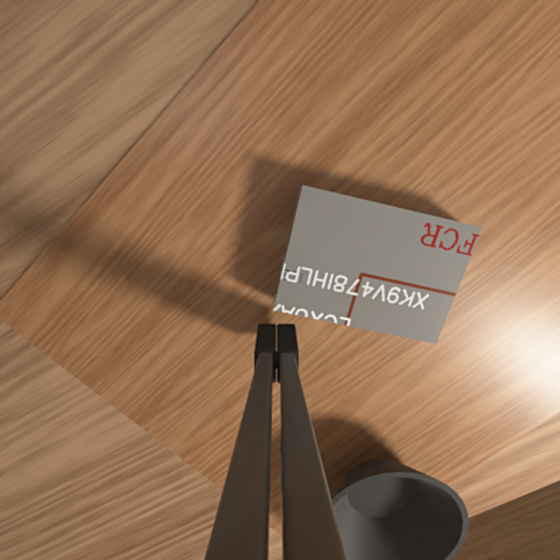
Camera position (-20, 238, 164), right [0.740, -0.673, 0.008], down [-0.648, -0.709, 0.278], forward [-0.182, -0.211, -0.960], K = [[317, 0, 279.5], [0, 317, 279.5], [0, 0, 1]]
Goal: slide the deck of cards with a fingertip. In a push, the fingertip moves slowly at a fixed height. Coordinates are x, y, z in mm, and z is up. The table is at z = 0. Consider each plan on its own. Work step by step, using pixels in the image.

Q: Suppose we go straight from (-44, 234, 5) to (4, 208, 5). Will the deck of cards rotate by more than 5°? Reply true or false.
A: Center of mass: (369, 266)
Path: (246, 227) to (354, 200)
Looking along the push, its line passes 33 mm left of the center of mass.
Pushing on the left turns it clockwise.
Answer: true

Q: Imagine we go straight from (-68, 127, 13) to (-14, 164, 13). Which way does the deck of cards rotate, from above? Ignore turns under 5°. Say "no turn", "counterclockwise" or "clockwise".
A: Center of mass: (369, 266)
Path: (348, 400) to (384, 292)
Looking along the push, its line passes 10 mm right of the center of mass.
Pushing on the right turns it counterclockwise.
Answer: counterclockwise

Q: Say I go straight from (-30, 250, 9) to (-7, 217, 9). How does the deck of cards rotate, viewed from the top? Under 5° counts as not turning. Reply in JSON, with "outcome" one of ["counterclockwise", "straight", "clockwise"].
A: Center of mass: (369, 266)
Path: (243, 183) to (326, 203)
Looking along the push, its line passes 25 mm left of the center of mass.
Pushing on the left turns it clockwise.
Answer: {"outcome": "clockwise"}

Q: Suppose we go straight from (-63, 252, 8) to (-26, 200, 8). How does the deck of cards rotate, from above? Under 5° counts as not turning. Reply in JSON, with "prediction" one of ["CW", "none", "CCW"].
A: Center of mass: (369, 266)
Path: (193, 227) to (319, 255)
The line of the push goes through the center of mass.
That leaves almost no lever to turn it.
Answer: {"prediction": "none"}
